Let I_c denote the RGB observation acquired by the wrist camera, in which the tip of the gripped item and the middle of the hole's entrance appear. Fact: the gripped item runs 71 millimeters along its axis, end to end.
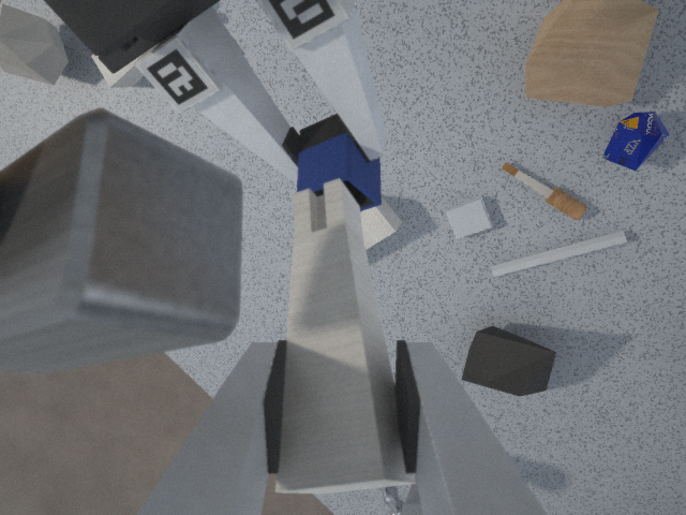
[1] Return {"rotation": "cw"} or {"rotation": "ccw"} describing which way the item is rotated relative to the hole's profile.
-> {"rotation": "cw"}
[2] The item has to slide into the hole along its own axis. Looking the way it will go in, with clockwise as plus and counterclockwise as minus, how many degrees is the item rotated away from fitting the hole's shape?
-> +11°
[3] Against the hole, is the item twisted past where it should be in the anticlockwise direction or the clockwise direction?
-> clockwise
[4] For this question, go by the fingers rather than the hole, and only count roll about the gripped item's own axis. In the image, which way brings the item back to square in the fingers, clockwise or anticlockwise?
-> clockwise
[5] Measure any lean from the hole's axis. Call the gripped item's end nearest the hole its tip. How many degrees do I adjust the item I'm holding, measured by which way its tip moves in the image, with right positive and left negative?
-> 5°
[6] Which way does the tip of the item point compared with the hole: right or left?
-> Left
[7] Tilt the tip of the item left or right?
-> Right
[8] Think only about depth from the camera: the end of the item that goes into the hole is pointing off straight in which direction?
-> Away from the camera
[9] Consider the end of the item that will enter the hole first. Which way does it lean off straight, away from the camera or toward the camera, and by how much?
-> Away from the camera, 5°
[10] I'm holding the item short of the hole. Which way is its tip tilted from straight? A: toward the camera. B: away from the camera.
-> B
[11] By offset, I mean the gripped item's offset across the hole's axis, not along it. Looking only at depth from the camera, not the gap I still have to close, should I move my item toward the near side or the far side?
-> Toward the far side.
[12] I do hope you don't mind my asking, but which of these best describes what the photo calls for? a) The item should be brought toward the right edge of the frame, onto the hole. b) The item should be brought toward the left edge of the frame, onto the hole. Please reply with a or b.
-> a
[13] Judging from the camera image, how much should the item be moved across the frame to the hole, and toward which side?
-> 3.7 mm toward the right
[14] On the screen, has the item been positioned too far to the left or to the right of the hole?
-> It has been positioned too far to the left.
